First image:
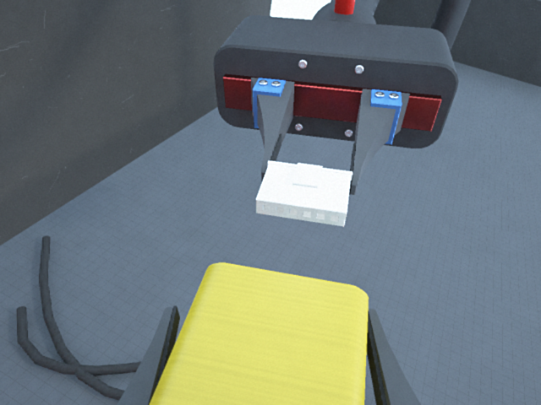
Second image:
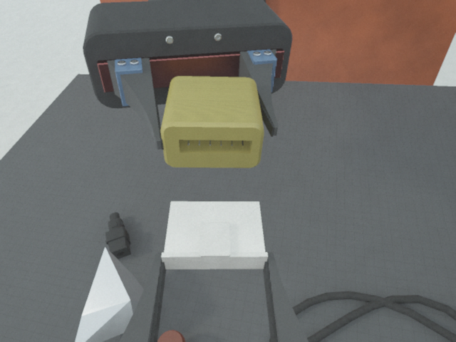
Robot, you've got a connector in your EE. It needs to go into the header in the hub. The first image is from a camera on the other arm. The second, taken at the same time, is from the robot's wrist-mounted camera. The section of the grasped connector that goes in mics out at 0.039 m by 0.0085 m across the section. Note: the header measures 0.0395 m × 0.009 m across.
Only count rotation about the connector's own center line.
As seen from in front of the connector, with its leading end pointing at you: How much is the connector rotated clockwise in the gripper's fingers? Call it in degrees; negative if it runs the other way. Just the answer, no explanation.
0

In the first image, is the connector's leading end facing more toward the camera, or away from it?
toward
